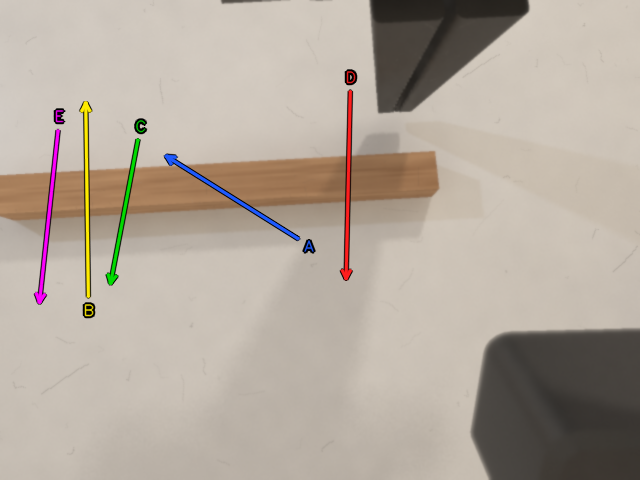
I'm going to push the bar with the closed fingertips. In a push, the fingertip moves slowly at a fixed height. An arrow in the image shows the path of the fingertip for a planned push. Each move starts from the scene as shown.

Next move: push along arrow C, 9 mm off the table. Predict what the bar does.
It slides, and turns counterclockwise by about 30° (seen from above).

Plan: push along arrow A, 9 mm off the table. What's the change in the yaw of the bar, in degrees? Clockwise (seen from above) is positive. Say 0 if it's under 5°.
0
